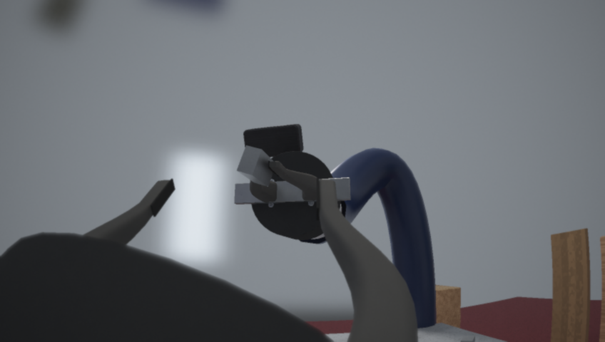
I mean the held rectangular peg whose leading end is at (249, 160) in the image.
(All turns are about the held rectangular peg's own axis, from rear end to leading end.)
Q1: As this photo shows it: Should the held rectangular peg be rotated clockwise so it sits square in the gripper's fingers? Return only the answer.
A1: No
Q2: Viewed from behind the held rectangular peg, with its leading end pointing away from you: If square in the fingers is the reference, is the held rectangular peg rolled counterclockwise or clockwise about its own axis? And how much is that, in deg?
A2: Counterclockwise, 19°
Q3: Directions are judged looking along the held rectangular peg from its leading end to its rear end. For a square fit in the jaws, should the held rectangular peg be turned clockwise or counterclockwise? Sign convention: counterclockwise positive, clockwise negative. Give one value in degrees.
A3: 19
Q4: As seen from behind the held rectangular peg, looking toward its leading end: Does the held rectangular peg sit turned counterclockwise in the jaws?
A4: Yes
